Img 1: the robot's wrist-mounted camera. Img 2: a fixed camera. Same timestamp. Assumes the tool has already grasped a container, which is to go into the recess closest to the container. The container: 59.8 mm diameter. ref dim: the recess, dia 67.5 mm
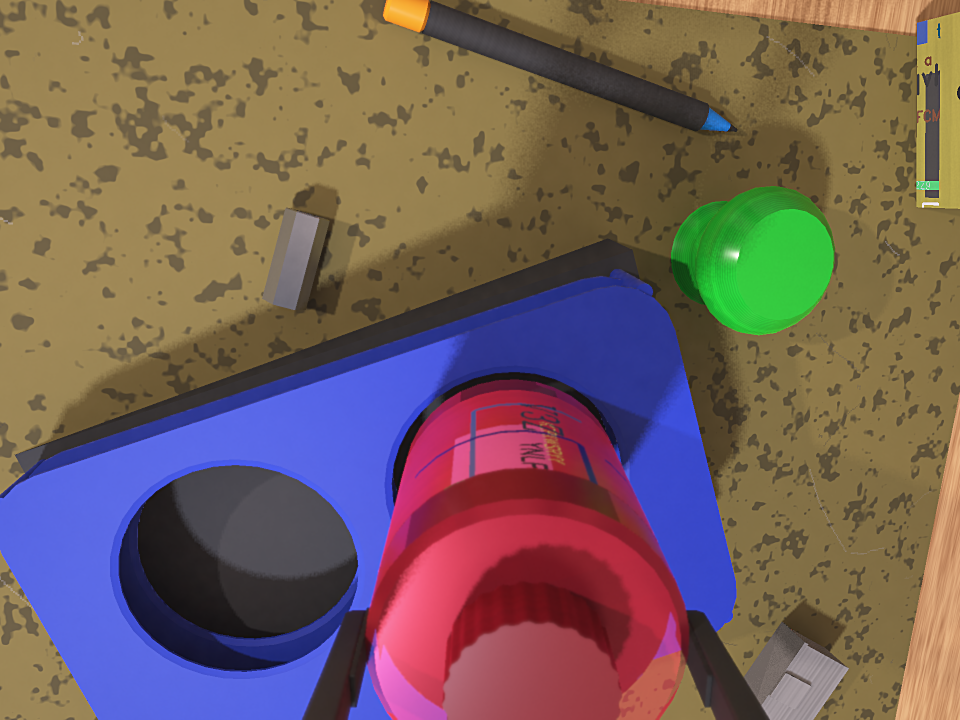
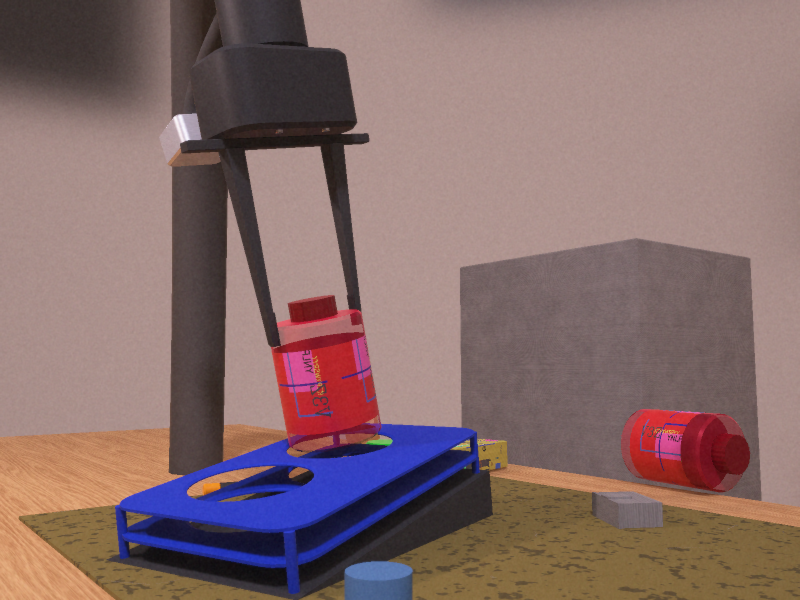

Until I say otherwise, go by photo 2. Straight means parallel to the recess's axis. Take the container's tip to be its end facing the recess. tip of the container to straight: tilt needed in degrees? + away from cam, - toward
-2°

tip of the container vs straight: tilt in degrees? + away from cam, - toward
+2°

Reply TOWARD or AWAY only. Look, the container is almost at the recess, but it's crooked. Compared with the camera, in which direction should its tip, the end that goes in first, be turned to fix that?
TOWARD

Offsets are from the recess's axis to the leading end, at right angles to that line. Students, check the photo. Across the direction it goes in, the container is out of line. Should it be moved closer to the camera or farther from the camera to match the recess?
Closer

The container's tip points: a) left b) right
b

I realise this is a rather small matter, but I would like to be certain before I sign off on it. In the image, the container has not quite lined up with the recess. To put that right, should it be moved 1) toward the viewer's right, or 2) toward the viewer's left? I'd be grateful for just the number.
1

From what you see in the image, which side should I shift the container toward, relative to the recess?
The right
